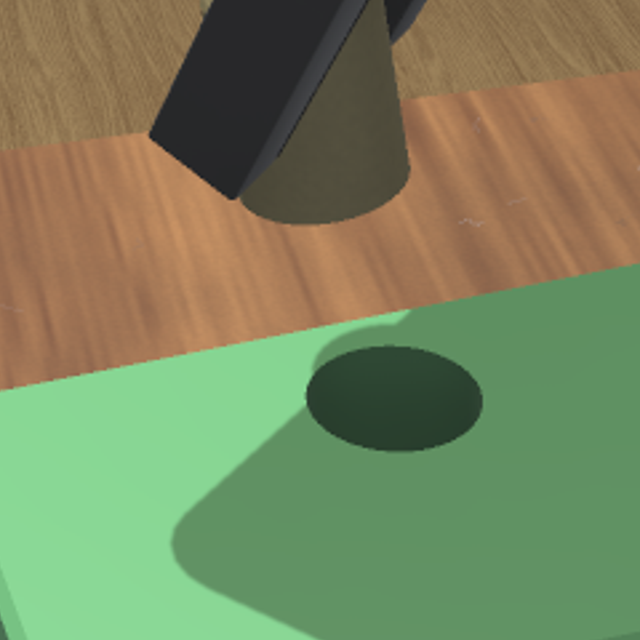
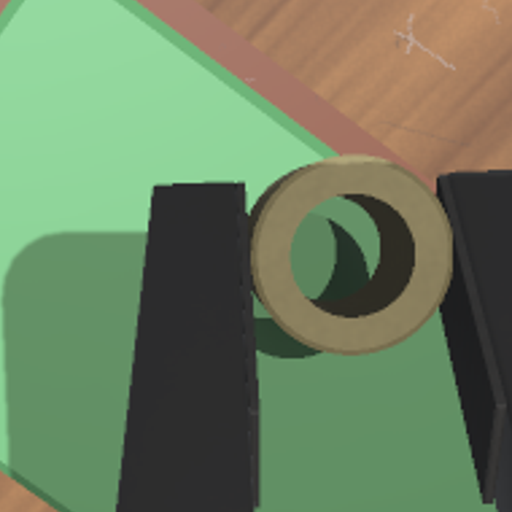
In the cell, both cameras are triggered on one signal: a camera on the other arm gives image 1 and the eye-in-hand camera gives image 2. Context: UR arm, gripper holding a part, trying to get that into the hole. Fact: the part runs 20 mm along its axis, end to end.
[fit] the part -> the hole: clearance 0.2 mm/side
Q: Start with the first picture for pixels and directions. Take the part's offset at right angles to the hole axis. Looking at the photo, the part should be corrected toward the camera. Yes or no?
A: Yes

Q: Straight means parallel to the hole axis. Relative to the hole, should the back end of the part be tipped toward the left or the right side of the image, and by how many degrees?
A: Toward the right side, 8 degrees

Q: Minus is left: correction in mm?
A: 6 mm
